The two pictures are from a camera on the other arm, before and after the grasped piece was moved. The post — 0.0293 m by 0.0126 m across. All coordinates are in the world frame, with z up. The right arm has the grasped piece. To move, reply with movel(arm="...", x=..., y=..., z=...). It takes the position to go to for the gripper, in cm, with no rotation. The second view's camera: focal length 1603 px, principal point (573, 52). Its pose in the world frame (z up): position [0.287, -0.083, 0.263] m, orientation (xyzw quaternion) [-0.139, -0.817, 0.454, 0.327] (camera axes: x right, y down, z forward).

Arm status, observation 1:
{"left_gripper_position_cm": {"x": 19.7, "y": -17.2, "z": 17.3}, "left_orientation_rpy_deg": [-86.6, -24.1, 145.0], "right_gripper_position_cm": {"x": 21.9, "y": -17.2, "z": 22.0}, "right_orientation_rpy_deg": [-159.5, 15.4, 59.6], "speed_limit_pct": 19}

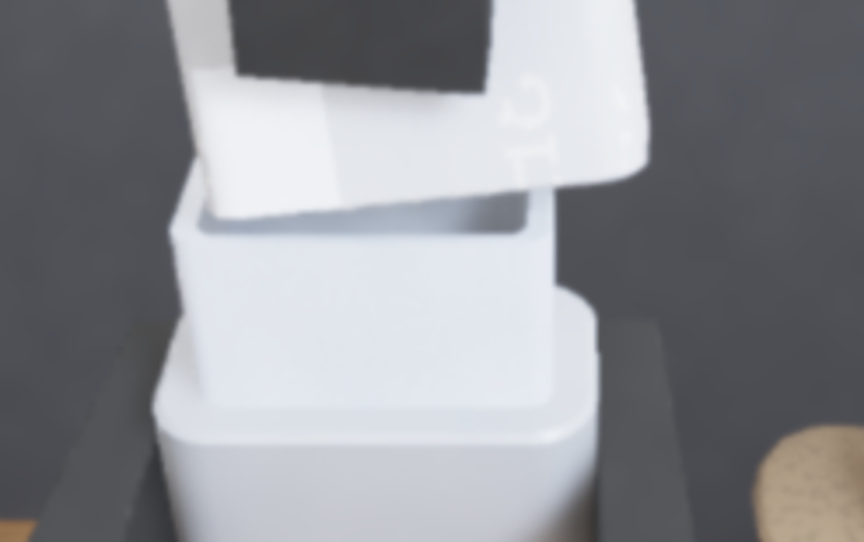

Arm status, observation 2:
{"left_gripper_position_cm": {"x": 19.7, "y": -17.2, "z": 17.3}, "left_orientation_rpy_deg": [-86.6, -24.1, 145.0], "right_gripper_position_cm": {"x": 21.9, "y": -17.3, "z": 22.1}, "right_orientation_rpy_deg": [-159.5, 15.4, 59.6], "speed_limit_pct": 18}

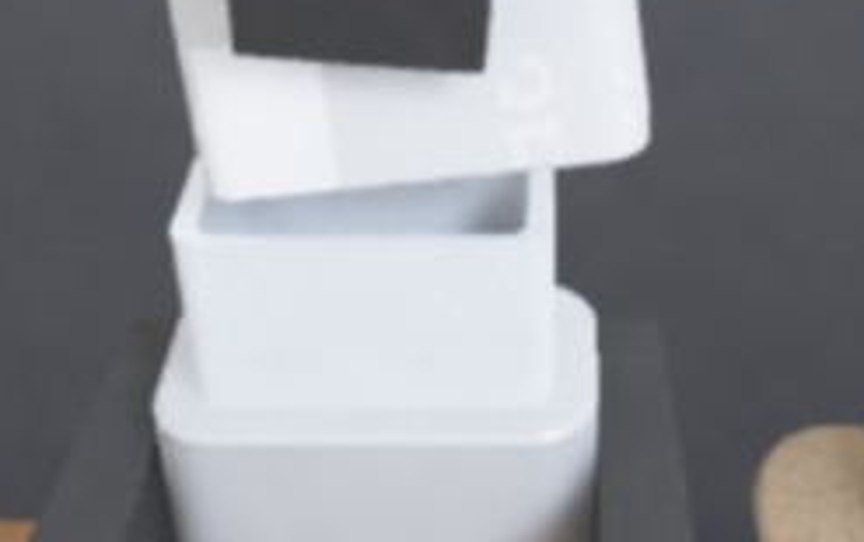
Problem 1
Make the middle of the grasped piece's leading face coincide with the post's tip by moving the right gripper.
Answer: movel(arm="right", x=21.9, y=-17.8, z=21.3)
